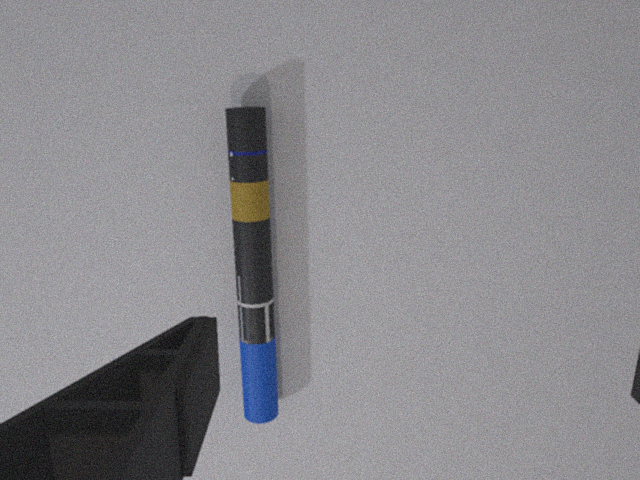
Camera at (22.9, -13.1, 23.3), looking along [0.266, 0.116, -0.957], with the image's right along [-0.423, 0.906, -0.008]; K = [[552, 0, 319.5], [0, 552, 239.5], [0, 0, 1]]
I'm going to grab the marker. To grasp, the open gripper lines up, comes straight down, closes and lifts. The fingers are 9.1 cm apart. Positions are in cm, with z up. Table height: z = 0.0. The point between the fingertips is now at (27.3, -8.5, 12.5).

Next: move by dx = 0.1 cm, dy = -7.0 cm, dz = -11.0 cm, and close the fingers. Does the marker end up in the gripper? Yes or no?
No

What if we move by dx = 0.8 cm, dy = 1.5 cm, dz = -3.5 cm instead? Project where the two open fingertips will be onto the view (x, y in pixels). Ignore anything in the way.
(279, 339) and (598, 343)

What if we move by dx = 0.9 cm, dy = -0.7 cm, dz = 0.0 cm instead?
(172, 375) and (584, 380)
